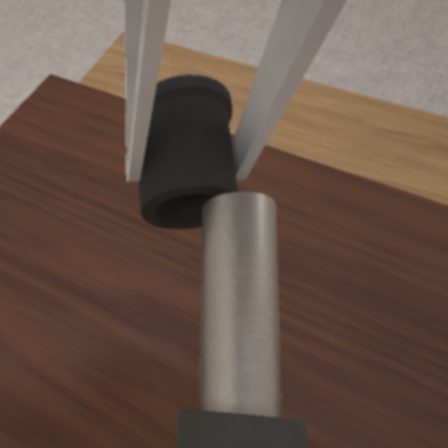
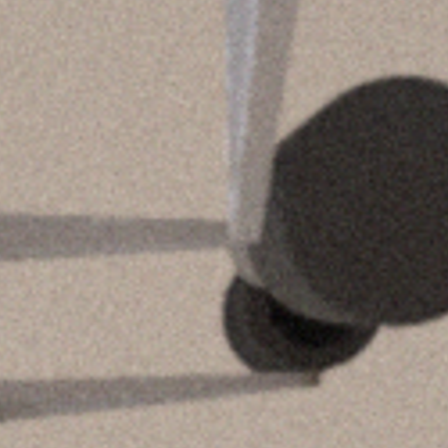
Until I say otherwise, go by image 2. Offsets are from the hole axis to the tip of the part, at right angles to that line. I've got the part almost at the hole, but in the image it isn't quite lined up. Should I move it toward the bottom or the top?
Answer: bottom
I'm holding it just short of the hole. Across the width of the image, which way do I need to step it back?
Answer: To the right.
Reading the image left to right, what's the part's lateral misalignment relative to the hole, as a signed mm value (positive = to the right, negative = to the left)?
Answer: -8.5 mm
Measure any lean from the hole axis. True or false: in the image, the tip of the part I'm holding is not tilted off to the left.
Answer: False
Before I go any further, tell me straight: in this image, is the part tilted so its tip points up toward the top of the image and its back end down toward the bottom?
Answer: Yes
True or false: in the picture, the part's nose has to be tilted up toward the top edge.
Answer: False
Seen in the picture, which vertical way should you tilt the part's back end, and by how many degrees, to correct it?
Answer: Up, 5.9°
